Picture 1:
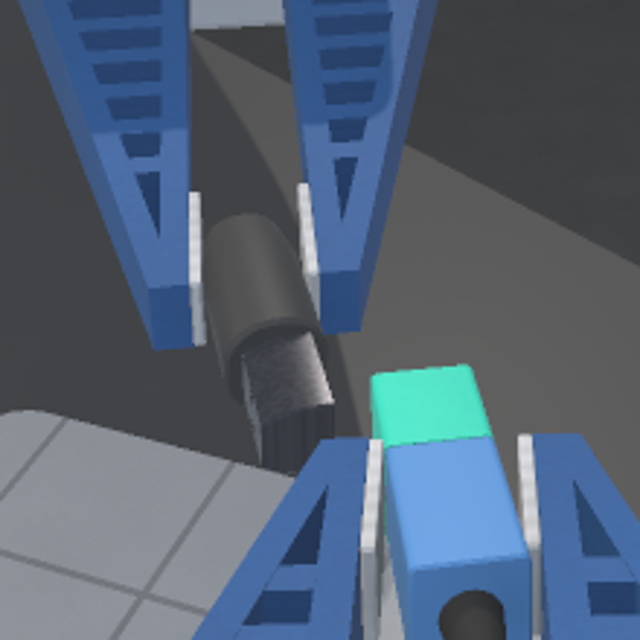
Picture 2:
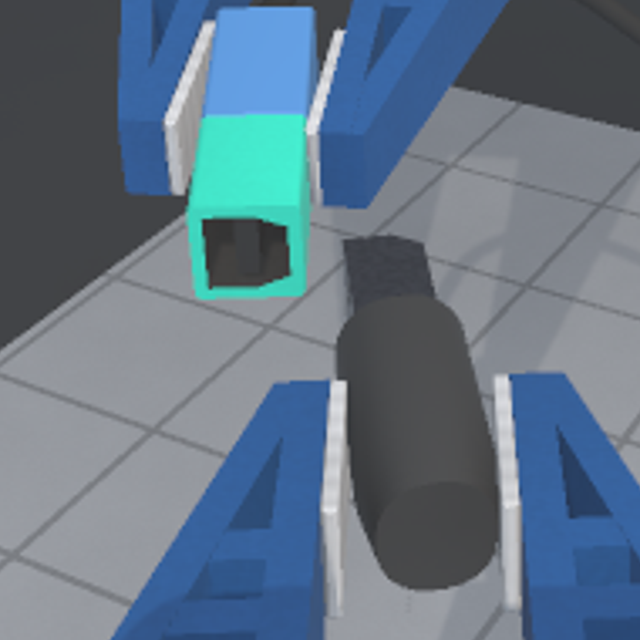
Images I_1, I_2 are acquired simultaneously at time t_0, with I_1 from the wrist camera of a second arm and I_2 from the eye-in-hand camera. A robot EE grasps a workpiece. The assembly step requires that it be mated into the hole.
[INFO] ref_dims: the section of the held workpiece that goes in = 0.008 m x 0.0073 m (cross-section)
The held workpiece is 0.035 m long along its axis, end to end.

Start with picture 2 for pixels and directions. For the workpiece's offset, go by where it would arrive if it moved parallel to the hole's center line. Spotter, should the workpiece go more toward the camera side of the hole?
Yes
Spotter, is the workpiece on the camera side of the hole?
No
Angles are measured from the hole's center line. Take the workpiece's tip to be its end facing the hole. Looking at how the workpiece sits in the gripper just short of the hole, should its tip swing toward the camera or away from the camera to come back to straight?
Its tip should swing 9.7° toward the camera.
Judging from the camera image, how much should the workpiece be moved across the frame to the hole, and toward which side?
12 mm toward the left
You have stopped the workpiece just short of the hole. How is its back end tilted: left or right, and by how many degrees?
Right, 6.4°
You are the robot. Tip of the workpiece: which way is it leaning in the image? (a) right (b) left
b
